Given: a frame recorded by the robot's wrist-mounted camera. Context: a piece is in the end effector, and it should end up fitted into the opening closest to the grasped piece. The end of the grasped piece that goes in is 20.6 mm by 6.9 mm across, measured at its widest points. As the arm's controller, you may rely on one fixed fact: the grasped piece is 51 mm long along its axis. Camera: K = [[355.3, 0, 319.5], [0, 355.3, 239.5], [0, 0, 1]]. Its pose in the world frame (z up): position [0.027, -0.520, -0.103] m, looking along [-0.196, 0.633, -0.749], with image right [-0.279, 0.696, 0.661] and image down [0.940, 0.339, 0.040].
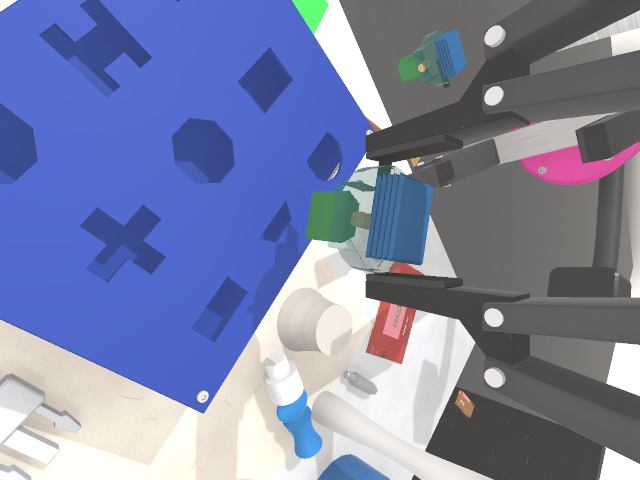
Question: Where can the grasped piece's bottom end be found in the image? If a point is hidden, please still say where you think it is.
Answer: (314,216)

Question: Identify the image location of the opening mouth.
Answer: (278,224)

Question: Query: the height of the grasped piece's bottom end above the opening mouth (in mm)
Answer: 16 mm

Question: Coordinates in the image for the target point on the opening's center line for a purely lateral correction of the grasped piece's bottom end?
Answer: (300,225)

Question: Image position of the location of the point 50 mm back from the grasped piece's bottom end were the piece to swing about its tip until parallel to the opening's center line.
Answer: (411,215)

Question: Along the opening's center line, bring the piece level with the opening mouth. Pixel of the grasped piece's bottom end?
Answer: (292,216)

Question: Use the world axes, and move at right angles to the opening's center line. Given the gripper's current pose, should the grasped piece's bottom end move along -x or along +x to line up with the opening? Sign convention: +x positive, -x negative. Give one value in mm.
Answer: 6

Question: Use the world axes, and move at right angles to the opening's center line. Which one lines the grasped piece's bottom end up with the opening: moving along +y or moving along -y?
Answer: -y

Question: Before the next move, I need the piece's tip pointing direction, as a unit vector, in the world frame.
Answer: [-0.03, -0.03, -1.00]

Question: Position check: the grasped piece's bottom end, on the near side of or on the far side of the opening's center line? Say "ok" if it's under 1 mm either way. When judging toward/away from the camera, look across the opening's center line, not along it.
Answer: far side

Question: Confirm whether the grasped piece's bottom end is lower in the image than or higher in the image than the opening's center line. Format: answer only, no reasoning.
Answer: higher

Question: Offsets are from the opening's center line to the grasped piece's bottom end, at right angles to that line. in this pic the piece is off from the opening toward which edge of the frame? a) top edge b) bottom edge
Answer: a

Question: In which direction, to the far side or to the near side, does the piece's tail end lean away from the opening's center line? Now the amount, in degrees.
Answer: far side, 1 degree

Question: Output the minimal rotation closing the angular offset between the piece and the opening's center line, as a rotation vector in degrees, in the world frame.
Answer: [1, -2, 0]

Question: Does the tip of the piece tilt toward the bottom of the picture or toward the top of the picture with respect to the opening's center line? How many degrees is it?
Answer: up, 2 degrees

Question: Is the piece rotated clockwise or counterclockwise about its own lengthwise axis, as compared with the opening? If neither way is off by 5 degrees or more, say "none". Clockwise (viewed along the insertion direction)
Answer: counterclockwise

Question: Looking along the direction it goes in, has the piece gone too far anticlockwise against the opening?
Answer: Yes

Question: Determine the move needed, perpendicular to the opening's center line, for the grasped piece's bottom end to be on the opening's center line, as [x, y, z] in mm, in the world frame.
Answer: [6.4, -5.9, 0.0]

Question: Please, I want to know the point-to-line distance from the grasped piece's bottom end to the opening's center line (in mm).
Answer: 9 mm
